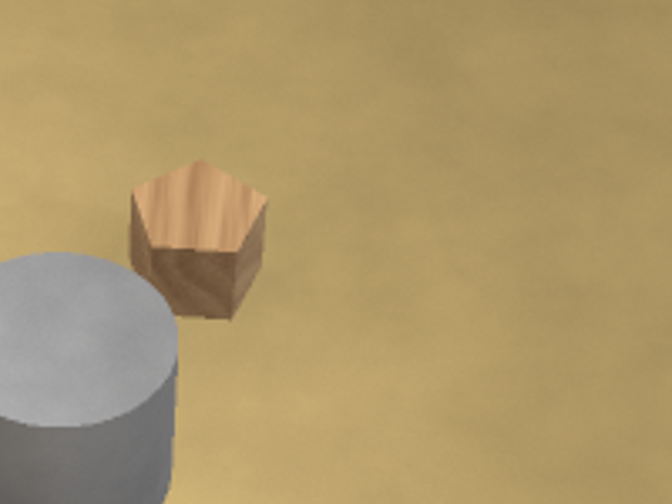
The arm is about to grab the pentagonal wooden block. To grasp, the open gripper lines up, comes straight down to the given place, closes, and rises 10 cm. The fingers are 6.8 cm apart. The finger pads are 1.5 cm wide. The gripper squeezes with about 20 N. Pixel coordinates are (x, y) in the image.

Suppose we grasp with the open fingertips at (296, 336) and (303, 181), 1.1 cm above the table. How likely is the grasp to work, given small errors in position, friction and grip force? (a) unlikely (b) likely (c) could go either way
a
